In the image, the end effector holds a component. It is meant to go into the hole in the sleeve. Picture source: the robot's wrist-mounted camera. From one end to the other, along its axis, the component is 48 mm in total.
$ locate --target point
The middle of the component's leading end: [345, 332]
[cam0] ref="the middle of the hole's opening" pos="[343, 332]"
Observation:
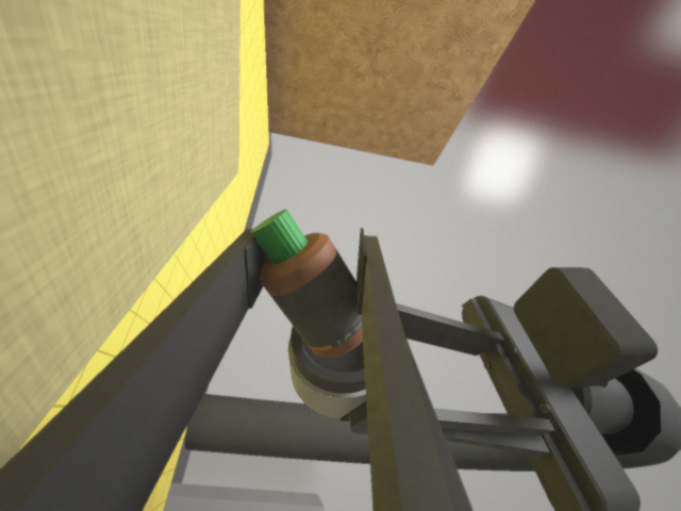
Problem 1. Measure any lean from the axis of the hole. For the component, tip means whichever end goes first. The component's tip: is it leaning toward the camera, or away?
toward

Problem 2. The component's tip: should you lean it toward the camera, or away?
away

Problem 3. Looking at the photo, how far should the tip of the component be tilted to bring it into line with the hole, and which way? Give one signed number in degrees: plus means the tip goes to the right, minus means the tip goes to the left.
-33°

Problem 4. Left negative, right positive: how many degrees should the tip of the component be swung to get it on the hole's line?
-33°

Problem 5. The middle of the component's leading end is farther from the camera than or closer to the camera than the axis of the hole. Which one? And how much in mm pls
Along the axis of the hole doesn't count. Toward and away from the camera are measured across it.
6 mm closer
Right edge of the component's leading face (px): [372, 320]
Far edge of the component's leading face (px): [349, 312]
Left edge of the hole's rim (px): [302, 329]
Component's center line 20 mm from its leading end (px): [316, 289]
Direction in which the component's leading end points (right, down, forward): [0.50, 0.80, 0.33]
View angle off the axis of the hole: 37°
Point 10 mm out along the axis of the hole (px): [344, 316]
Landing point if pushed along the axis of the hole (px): [344, 346]
